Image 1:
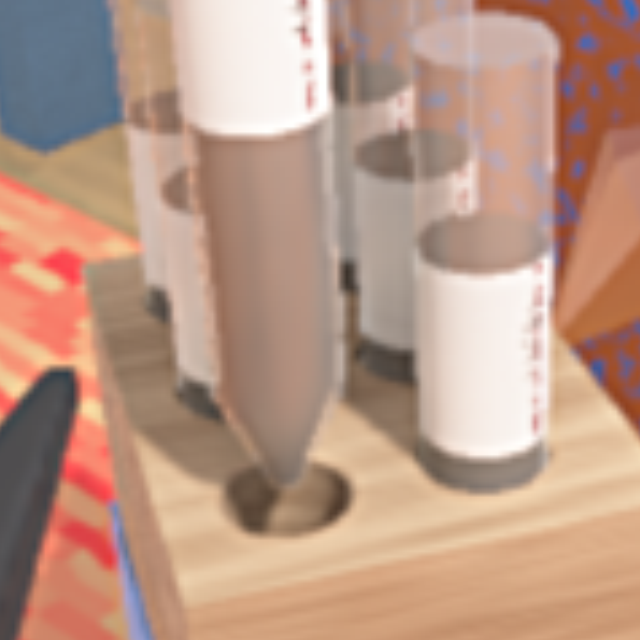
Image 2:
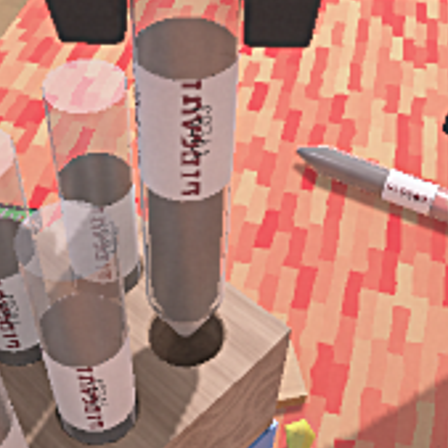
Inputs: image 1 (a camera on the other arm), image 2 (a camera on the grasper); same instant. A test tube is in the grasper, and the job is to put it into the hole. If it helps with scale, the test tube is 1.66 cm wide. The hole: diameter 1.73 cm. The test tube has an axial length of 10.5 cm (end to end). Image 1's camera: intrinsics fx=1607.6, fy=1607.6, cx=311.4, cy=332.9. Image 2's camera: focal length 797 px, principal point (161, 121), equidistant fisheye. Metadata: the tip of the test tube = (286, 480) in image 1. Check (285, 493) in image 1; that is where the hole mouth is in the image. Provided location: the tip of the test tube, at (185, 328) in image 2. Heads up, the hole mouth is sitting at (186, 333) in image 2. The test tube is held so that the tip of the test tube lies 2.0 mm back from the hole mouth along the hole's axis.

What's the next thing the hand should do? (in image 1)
It's lined up and straight, so push it straight in.
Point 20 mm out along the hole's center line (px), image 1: (275, 363)
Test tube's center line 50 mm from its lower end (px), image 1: (257, 125)
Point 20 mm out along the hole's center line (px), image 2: (186, 282)
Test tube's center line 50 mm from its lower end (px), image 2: (185, 176)
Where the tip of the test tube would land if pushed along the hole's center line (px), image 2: (185, 333)
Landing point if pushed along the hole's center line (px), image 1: (287, 492)
